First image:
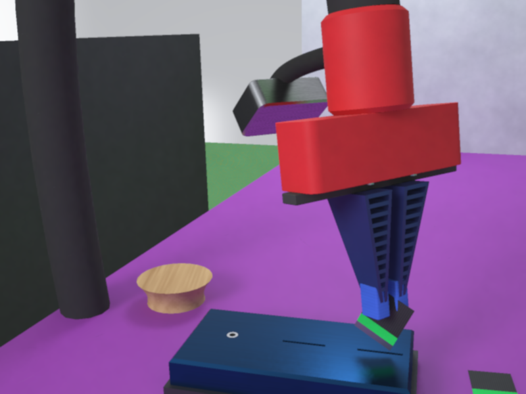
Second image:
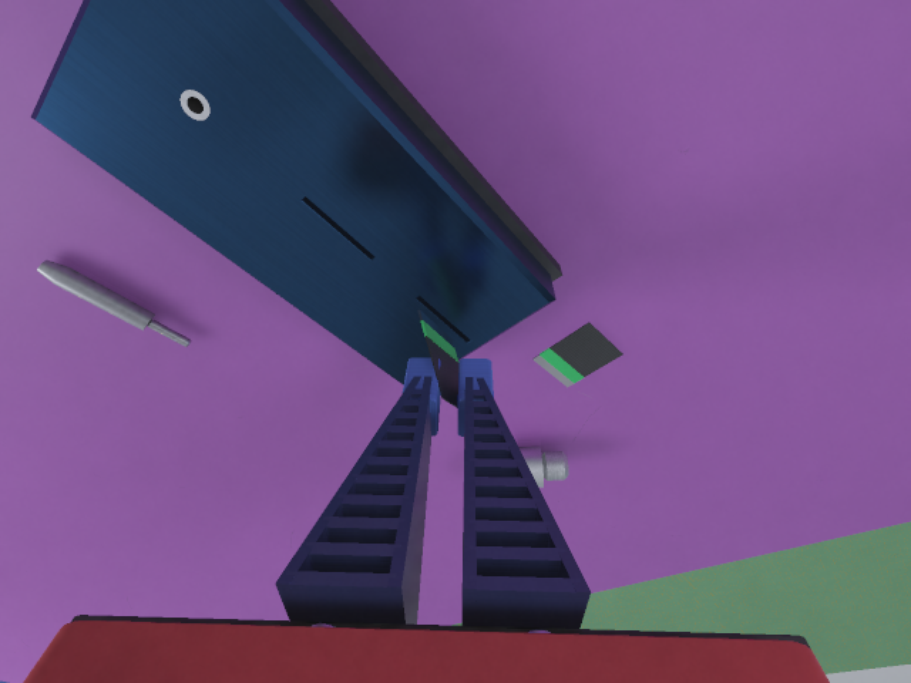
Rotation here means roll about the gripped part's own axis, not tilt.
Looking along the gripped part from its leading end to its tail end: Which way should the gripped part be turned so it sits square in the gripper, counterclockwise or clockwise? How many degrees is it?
counterclockwise, 23°
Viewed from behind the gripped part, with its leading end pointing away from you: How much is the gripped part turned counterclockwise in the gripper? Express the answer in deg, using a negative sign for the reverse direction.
23
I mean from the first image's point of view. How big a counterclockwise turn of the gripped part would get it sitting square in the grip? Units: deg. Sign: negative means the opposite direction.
-23
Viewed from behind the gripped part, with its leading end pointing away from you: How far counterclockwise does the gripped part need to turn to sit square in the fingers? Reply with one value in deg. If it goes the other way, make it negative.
-23
